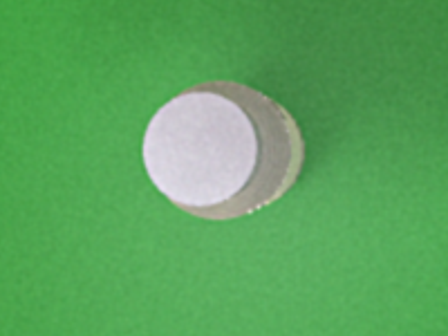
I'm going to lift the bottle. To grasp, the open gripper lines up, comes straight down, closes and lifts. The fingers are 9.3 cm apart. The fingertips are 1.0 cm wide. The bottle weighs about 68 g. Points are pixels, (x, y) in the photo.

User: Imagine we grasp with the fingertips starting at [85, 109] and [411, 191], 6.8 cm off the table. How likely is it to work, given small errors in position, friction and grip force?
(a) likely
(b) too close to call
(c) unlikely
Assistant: a
